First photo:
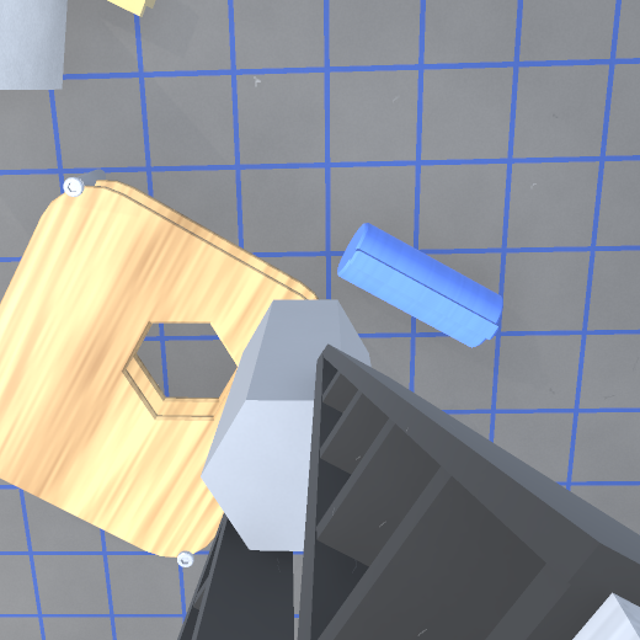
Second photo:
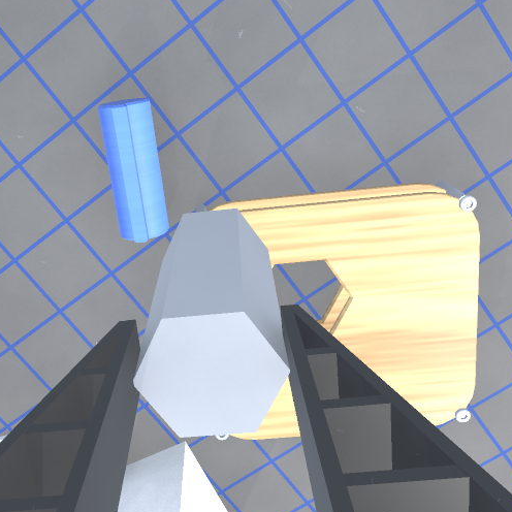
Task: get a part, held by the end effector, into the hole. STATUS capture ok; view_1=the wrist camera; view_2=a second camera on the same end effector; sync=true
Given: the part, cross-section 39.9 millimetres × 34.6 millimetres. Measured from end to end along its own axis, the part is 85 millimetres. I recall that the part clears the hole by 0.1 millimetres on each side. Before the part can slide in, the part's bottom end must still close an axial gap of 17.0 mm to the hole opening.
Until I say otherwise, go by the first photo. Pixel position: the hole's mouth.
(182, 371)
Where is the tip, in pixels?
(305, 352)
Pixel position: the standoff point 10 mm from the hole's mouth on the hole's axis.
(177, 382)
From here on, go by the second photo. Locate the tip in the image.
(215, 254)
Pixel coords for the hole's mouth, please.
(301, 302)
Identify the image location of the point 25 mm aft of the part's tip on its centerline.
(214, 281)
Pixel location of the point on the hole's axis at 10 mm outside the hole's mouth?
(305, 312)
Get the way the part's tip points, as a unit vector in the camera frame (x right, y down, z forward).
[0.05, -0.34, 0.94]
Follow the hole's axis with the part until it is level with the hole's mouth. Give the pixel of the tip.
(215, 240)
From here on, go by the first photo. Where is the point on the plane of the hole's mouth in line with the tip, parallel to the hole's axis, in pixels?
(305, 335)
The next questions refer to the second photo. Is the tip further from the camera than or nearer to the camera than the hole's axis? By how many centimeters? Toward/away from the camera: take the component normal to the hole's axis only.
3.32 cm nearer
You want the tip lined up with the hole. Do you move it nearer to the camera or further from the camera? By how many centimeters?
3.32 cm further
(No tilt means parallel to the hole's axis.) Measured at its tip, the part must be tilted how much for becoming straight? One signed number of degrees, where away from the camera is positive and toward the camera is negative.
+1.8°
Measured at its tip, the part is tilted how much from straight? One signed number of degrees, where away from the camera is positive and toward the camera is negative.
-1.8°
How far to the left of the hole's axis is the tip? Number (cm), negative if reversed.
3.00
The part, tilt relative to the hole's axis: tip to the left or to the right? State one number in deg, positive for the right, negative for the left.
1.2
